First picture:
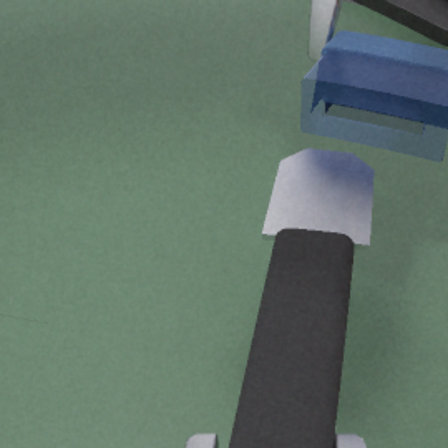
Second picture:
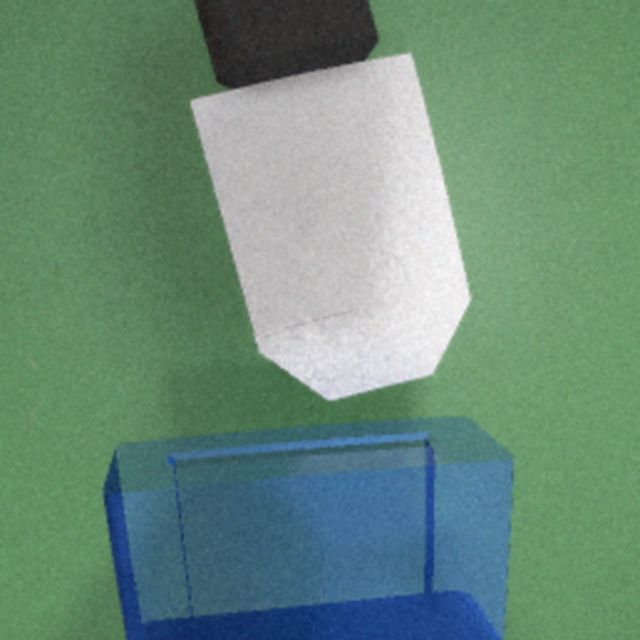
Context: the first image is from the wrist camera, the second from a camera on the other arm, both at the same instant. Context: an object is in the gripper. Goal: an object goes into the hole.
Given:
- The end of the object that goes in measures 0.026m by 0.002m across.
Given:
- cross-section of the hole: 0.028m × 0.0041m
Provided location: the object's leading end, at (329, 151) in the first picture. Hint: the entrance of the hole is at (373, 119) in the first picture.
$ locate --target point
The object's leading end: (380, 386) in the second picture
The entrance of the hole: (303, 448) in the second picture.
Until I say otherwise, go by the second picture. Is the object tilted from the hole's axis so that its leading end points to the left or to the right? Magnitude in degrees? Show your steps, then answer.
Leading end at (380, 386)
30 mm back along its center line: (320, 146)
If it were straight, that would be at (373, 138)
The difference has a component of 53.0 px to the left
At about 8.77 px/mm, that's 53.0 / 8.77 = 6.0 mm
Its rear end leans asin(6.0 / 30) = 12° that way, so its leading end points to the right
Answer: 12 degrees right
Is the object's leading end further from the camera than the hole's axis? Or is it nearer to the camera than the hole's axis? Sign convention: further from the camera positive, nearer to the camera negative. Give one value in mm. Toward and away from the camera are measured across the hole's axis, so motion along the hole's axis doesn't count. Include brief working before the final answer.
The second picture: leading end at (380, 386), hole at (303, 448)
The first picture: leading end at (329, 151), hole at (373, 119)
Let g be the gap along the axis, d the offset away from the second picture's camera, and s the offset to the right in the second picture
s ≈ 9.0 mm
In the second picture it looks 7.1 mm out along the axis: 0.96 g + 0.29 d - 0.01 s = 7.1
In the first picture it looks 14.4 mm out along the axis: 0.48 g + 0.87 d + 0.13 s = 14.4
Solving: g = 3.5 mm, d = 13.3 mm
Answer: 13.3
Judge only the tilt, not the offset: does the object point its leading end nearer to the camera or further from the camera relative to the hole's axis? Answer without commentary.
Nearer
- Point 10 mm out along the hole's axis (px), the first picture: (365, 134)
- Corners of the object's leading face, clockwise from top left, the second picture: (328, 399), (430, 373), (432, 374), (329, 400)
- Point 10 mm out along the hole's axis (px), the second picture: (299, 358)
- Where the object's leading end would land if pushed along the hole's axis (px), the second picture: (381, 414)
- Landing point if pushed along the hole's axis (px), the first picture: (332, 146)
